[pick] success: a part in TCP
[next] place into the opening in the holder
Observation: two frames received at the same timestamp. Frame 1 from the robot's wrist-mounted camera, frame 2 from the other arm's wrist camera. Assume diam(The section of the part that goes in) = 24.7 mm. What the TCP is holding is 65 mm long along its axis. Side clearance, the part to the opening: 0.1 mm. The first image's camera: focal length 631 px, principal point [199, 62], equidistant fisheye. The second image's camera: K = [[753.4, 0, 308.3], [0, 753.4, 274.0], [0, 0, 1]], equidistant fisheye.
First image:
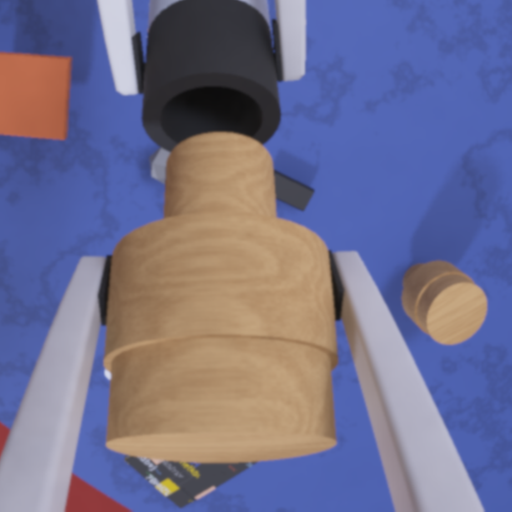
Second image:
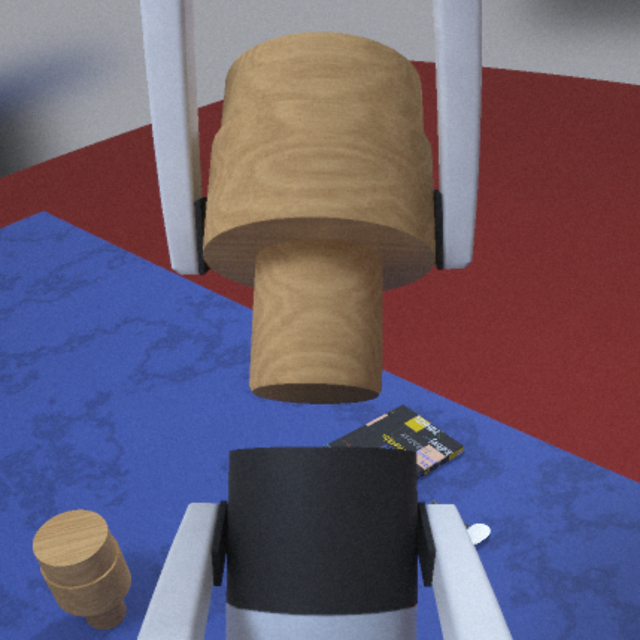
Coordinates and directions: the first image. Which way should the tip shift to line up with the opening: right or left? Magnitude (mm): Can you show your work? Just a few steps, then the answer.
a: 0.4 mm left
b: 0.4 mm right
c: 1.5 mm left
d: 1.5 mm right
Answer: Tip at [219, 162], opening at [211, 120]
Gap along the axis ≈ 11.2 mm
Pushed straight in, it lands at [218, 124]
Its miss has a component of 6.4 px right
Scale that way ≈ 4.13 px/mm
Offset = 6.4 / 4.13 = 1.5 mm
Answer: c

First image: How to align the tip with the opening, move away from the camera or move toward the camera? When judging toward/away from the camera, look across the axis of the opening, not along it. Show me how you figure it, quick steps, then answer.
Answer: The first image: tip at [219, 162], opening at [211, 120]
The second image: tip at [315, 394], opening at [322, 454]
Let g be the gap along the axis, d the offset away from the first image's camera, and s the offset to the right in the first image
s ≈ 1.6 mm
In the first image it looks 9.9 mm out along the axis: 0.78 g + 0.62 d = 9.9
In the second image it looks 11.1 mm out along the axis: 1.0 g - 0.07 d = 11.1
Solving: g = 11.2 mm, d = 1.8 mm
Answer: Toward

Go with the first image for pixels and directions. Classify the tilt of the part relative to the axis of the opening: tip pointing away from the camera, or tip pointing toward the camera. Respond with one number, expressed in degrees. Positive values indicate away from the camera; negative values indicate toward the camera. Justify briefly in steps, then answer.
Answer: Tip at [219, 162]
50 mm back along its center line: [221, 373]
If it were straight, that would be at [225, 372]
The difference has a component of 0.9 px away from the camera
At about 1.35 px/mm, that's 0.9 / 1.35 = 0.7 mm
Its rear end leans asin(0.7 / 50) = 1° that way, so its tip points toward the camera
Answer: -1
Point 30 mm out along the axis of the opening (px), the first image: [214, 229]
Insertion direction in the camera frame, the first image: [-0.01, -0.72, 0.69]
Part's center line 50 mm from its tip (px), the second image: [321, 152]
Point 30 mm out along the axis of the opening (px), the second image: [323, 294]
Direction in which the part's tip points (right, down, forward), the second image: [-0.03, 0.95, -0.32]
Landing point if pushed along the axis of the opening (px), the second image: [314, 454]
